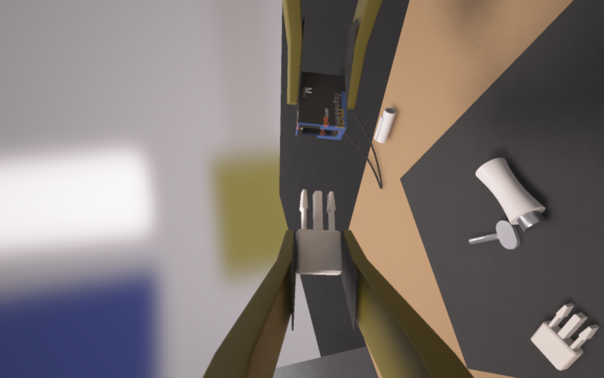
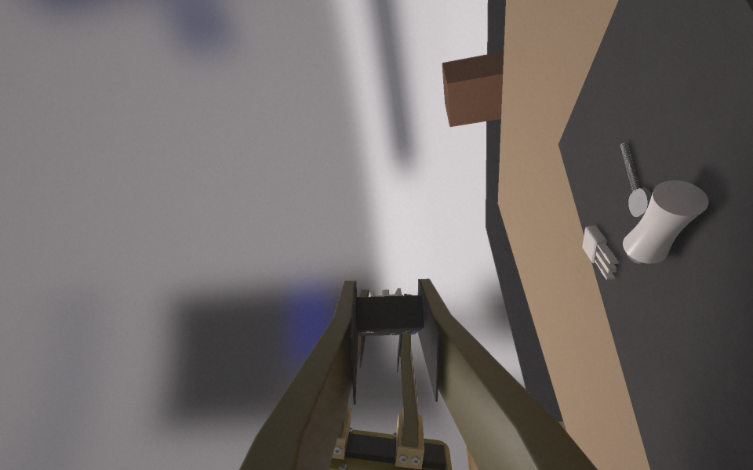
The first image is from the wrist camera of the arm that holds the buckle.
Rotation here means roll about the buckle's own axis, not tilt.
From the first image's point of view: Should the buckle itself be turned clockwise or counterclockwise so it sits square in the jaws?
counterclockwise
